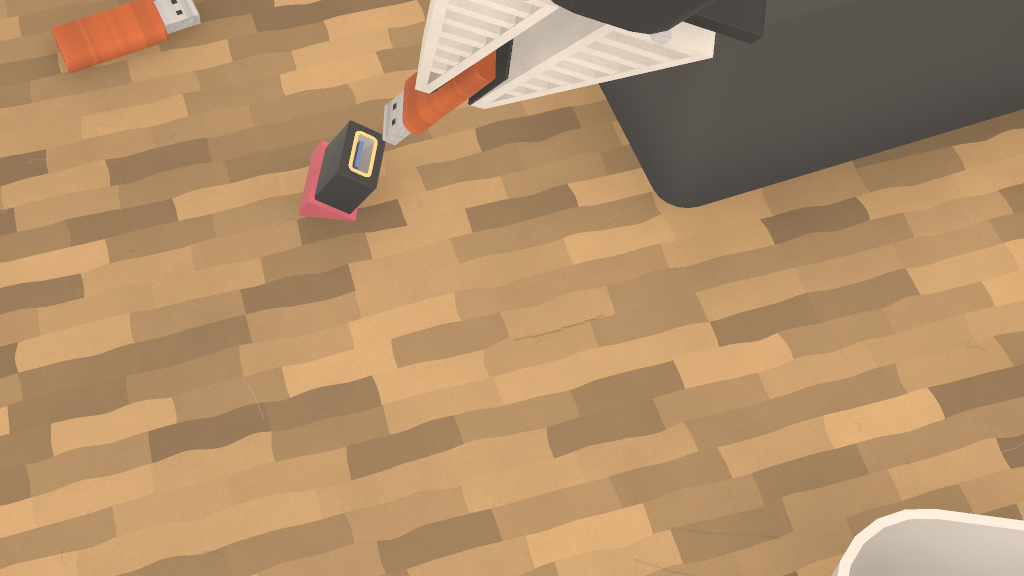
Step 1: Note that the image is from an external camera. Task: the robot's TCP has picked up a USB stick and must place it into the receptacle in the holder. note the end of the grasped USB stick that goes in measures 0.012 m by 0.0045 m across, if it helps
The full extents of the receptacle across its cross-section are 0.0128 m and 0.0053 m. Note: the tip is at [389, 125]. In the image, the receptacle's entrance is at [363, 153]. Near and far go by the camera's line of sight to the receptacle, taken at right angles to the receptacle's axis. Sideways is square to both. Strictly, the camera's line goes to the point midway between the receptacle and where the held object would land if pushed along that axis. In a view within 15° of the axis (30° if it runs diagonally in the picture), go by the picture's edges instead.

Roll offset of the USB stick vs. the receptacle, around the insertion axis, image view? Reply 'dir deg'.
ccw 7
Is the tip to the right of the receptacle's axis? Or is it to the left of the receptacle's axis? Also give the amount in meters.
0.000 m
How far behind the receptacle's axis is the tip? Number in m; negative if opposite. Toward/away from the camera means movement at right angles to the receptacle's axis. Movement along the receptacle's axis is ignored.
0.000
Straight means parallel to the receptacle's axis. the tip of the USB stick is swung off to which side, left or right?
left
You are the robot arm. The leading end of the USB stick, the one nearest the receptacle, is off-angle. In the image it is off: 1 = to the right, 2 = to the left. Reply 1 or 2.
2
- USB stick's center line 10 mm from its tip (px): [409, 110]
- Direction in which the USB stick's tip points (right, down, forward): [-0.62, 0.36, 0.70]
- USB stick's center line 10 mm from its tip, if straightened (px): [405, 108]
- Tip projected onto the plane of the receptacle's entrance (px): [363, 153]
